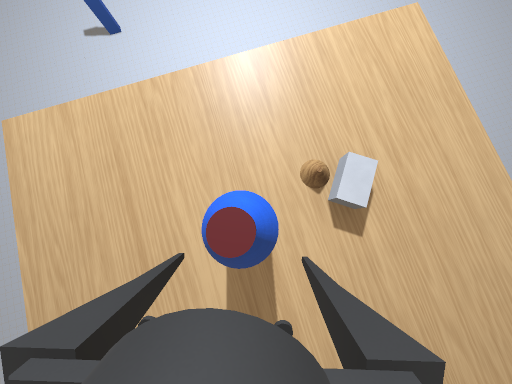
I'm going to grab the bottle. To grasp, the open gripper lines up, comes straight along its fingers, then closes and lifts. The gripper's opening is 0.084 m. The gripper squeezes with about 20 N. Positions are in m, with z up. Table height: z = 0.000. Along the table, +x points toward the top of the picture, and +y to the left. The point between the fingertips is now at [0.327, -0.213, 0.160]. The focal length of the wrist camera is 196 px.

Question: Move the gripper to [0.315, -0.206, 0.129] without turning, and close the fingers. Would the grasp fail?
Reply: Yes.

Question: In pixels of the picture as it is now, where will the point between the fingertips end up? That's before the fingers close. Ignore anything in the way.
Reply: [237, 265]

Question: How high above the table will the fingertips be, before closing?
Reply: 0.129 m
